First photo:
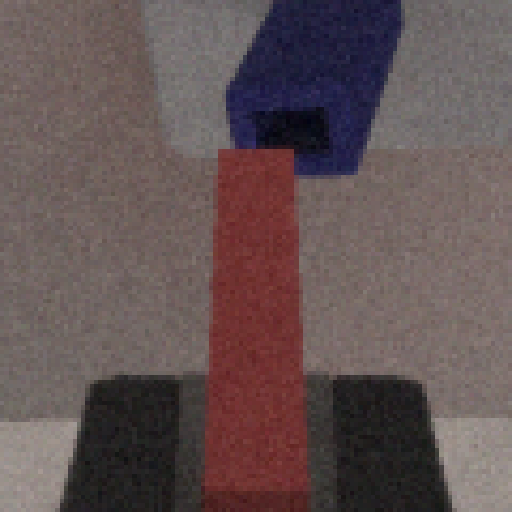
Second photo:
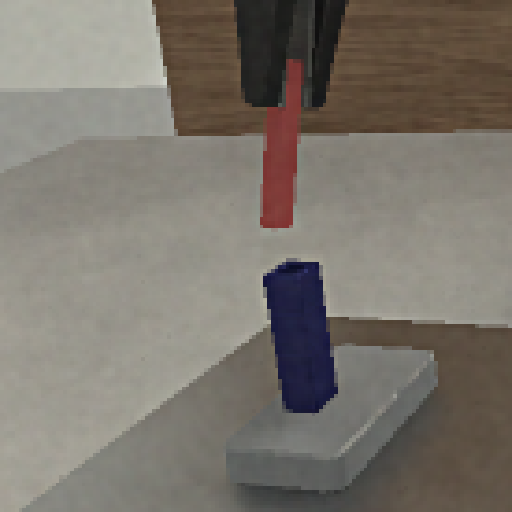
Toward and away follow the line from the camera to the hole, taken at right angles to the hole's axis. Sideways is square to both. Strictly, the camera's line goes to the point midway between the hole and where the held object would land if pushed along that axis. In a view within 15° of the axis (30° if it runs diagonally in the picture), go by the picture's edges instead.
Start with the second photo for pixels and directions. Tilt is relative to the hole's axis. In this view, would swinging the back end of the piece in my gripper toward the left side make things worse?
No

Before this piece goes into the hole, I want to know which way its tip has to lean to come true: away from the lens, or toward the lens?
Away from the lens

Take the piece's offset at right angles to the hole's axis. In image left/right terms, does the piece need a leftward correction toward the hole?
No
